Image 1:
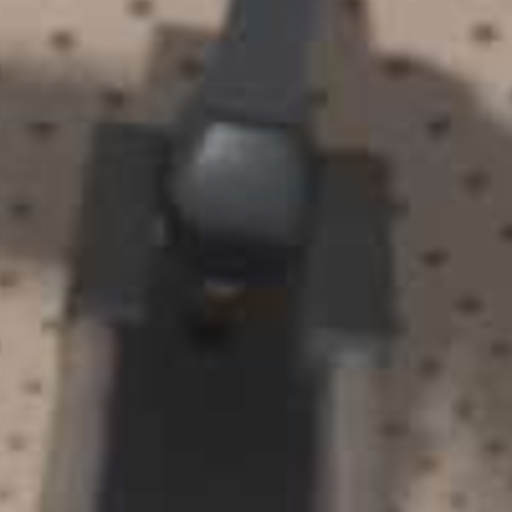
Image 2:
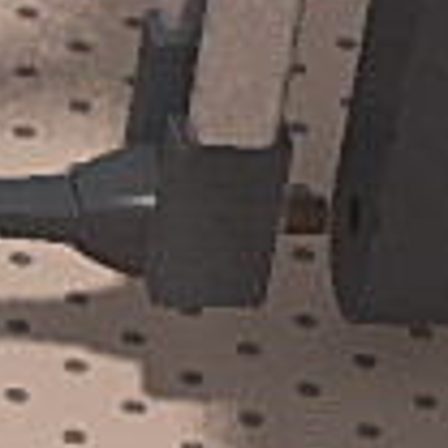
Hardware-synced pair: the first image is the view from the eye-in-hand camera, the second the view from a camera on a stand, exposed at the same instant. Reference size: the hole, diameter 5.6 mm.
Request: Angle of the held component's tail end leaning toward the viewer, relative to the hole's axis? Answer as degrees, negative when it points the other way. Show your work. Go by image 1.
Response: Tip at (215, 305)
30 mm back along its center line: (252, 105)
If it were straight, that would be at (252, 105)
The difference has a component of 0.0 px away from the viewer
At about 7.43 px/mm, that's 0.0 / 7.43 = 0.0 mm
Its tail end leans asin(0.0 / 30) = 0° that way
Final answer: 0
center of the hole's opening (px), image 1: (211, 326)
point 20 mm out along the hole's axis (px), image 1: (233, 203)
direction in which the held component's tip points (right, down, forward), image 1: [-0.11, 0.67, 0.74]
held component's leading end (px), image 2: (324, 215)
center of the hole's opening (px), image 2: (354, 216)
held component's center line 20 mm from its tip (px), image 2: (159, 211)
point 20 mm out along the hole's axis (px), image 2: (190, 212)
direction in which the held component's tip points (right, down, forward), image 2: [1.00, 0.02, 0.05]
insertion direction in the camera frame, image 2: [1.00, 0.02, 0.05]
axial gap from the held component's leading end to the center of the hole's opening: 3.7 mm
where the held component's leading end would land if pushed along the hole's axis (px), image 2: (354, 216)
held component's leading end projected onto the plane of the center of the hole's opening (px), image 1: (211, 326)
